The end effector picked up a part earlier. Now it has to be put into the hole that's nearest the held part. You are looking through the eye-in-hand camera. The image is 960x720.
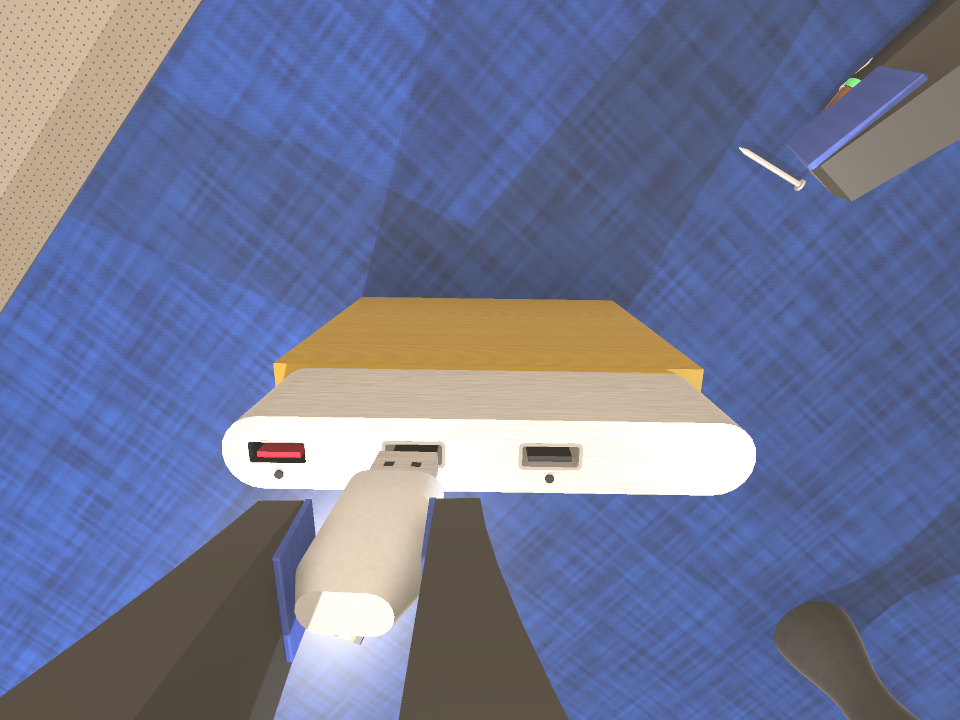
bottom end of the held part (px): (408, 460)
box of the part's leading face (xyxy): [379, 450, 438, 471]
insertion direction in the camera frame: [0.01, -0.28, 0.96]
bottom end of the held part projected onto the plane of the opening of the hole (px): (413, 445)
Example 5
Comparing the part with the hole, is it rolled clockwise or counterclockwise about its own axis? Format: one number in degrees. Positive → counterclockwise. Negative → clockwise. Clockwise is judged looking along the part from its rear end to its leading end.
1
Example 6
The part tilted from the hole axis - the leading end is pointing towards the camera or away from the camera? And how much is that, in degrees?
1 degree towards
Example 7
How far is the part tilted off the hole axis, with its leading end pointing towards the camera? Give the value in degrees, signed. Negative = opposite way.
1
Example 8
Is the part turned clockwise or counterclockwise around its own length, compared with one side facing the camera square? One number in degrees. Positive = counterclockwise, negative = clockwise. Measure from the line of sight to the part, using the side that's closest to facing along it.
23
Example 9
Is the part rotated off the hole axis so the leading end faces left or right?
right
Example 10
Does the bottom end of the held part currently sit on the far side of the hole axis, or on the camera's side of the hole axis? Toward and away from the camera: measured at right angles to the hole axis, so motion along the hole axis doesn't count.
camera's side
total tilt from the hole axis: 3 degrees
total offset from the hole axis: 2.3 mm
